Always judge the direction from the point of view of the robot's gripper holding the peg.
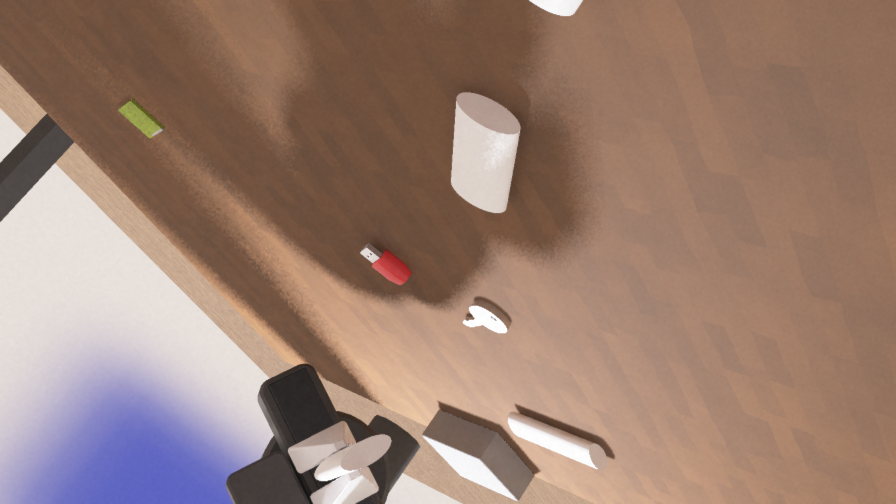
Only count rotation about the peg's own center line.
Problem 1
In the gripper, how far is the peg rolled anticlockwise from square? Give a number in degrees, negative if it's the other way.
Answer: -3
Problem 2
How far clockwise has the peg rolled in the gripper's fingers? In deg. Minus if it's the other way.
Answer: 3
